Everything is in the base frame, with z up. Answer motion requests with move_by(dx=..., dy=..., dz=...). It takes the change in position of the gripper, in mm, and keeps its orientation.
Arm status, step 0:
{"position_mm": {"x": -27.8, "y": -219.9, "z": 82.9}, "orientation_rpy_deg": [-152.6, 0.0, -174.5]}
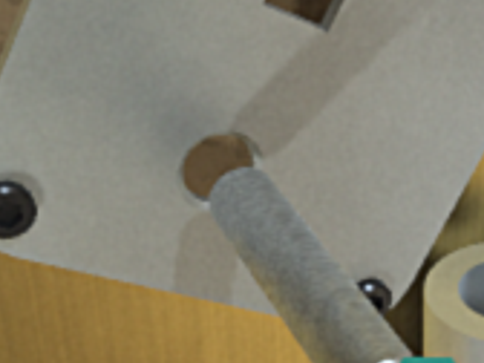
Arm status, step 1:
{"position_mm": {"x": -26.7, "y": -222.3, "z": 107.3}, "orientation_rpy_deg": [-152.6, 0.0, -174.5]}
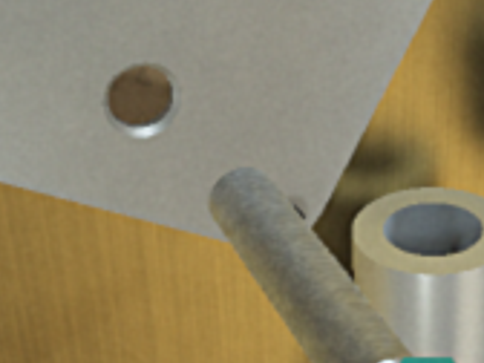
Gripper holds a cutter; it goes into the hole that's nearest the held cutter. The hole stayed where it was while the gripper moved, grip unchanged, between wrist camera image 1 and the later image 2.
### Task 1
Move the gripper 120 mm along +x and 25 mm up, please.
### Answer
move_by(dx=120.0, dy=0.0, dz=25.0)
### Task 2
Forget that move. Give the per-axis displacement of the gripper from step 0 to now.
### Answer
{"x": 1.1, "y": -2.4, "z": 24.4}
